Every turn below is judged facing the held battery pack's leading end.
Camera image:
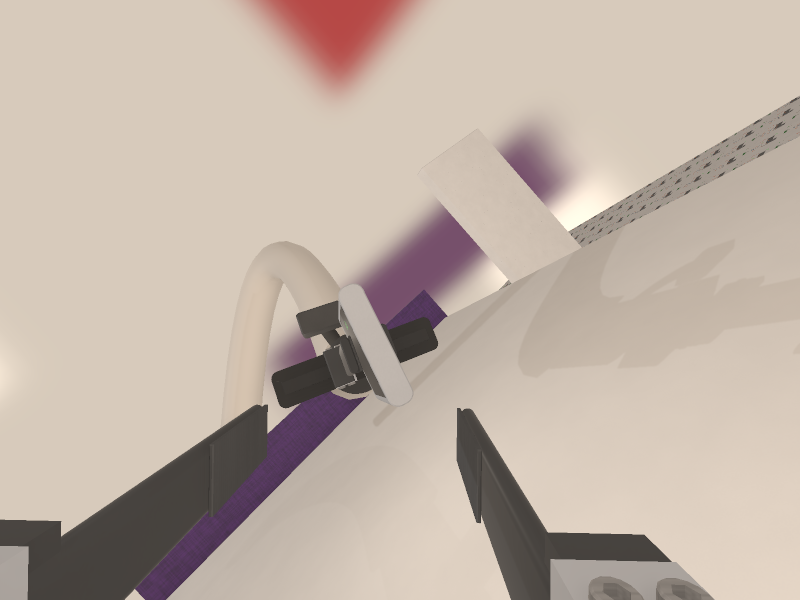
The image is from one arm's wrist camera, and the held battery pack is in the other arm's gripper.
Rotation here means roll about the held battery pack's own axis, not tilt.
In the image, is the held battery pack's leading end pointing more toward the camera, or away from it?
Toward
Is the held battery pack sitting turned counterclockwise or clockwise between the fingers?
Counterclockwise
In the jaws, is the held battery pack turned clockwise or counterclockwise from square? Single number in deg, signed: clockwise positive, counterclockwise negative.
-5
